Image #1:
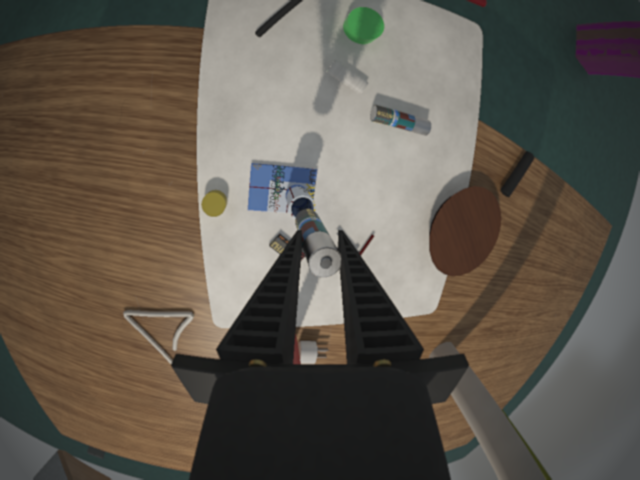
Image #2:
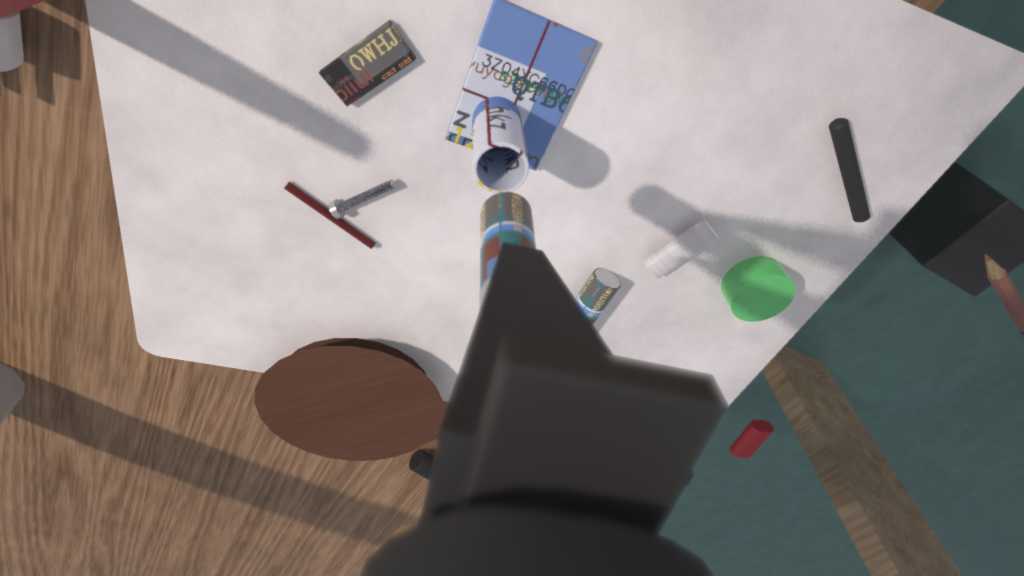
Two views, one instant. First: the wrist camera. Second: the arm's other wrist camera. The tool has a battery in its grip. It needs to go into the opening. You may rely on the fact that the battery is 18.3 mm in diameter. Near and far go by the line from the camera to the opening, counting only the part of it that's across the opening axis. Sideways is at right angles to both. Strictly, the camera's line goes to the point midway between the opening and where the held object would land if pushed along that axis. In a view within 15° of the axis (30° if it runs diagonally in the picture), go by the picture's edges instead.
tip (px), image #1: (307, 220)
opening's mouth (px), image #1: (302, 208)
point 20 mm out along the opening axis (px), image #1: (305, 215)
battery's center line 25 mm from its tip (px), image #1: (312, 233)
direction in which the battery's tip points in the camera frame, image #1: [-0.19, -0.40, 0.90]
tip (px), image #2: (506, 213)
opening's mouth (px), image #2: (500, 169)
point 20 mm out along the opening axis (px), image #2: (502, 194)
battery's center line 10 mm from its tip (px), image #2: (507, 229)
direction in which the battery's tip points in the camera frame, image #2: [-0.04, -0.65, 0.76]
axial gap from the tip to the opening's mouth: 34.3 mm
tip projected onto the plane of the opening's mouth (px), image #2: (502, 167)
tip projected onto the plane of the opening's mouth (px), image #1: (301, 207)
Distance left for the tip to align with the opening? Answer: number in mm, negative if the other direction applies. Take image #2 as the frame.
0.6
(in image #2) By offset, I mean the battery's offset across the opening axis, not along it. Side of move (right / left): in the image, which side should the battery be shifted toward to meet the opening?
Left
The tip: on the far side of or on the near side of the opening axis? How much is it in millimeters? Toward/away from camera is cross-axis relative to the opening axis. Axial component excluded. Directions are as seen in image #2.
0.6 mm to the near side
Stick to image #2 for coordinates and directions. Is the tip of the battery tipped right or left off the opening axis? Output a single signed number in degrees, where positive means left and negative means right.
-1.1
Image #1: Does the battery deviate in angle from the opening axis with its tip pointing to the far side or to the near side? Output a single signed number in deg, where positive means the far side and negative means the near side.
-1.1
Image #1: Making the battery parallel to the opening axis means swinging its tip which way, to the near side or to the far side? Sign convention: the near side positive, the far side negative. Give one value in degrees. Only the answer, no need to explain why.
-1.1
